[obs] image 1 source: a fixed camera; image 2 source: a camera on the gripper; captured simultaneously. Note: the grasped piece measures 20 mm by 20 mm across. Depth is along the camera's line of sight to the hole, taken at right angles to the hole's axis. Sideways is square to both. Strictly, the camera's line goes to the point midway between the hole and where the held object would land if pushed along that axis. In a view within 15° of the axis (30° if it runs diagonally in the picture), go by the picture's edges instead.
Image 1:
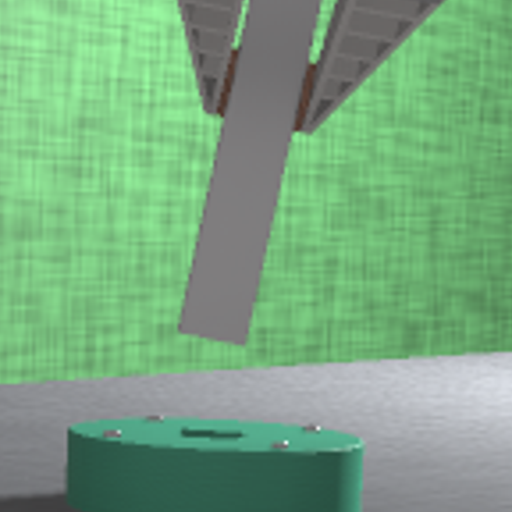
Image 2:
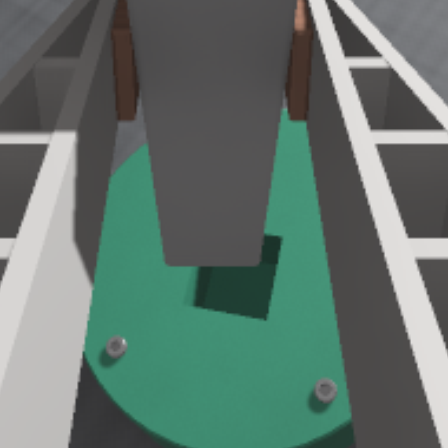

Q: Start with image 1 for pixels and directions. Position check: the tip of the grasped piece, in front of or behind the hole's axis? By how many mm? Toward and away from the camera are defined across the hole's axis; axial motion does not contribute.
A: In front, 0.1 mm
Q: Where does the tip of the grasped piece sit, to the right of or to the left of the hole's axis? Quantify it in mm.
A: Left, 0.2 mm
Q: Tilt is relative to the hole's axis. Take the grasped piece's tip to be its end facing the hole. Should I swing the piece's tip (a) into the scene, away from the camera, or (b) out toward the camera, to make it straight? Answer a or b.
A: b
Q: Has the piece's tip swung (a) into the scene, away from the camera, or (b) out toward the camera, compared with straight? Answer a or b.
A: a
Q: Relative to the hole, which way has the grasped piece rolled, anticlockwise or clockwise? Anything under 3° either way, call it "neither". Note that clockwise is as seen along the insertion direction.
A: Anticlockwise
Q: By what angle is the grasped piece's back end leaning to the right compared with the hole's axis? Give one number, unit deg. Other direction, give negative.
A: 10
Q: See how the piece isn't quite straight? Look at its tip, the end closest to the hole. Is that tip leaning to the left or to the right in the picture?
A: Left
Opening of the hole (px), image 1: (207, 434)
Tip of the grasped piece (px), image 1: (211, 335)
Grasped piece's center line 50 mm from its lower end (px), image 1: (247, 169)
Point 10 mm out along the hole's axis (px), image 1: (209, 400)
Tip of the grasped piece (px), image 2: (212, 219)
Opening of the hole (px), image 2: (233, 270)
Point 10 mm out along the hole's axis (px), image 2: (226, 254)
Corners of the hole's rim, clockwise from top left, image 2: (202, 224), (282, 236), (266, 320), (182, 304)
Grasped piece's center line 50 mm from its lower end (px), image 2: (212, 103)
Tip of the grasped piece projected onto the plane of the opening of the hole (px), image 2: (232, 270)
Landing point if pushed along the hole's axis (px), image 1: (207, 434)
